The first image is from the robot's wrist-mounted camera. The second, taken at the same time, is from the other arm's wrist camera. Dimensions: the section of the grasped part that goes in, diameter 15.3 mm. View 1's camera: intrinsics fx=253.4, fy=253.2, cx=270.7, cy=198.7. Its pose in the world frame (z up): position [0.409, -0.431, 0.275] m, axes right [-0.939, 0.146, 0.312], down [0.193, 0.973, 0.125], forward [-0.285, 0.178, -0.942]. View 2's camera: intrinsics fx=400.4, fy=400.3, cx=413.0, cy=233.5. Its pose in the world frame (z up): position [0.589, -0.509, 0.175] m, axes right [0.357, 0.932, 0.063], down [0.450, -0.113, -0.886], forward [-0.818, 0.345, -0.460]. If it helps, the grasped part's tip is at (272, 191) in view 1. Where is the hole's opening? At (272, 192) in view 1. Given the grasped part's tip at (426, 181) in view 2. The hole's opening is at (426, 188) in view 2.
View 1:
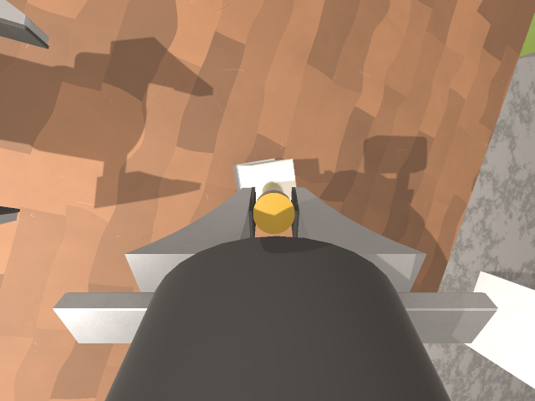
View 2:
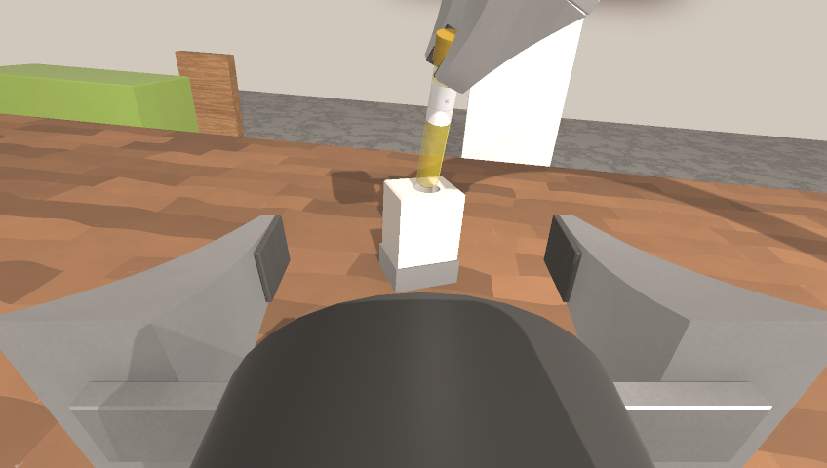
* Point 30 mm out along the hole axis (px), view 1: (286, 196)
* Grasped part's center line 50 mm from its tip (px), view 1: (273, 199)
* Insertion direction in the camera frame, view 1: [-0.31, -0.13, 0.94]
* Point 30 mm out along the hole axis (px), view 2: (430, 146)
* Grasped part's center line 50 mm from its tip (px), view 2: (438, 116)
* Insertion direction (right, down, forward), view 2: [-0.06, 0.89, 0.46]
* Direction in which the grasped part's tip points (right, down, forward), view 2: [-0.12, 0.70, 0.71]
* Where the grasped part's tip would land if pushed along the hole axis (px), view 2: (426, 189)
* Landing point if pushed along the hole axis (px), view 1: (270, 191)
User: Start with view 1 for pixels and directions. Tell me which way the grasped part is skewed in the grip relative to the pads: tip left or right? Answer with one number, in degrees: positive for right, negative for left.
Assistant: 0
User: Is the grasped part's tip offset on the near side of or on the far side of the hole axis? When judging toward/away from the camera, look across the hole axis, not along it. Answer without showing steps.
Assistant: Near side
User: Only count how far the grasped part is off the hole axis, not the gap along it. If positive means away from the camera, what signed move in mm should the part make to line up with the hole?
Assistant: +2 mm
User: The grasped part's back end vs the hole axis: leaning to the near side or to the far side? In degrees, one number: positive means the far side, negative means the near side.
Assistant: -17
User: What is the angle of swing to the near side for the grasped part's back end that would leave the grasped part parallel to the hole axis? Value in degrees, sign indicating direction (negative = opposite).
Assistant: -17
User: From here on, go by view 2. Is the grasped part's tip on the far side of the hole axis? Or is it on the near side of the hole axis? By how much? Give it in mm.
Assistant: Near side, 2 mm
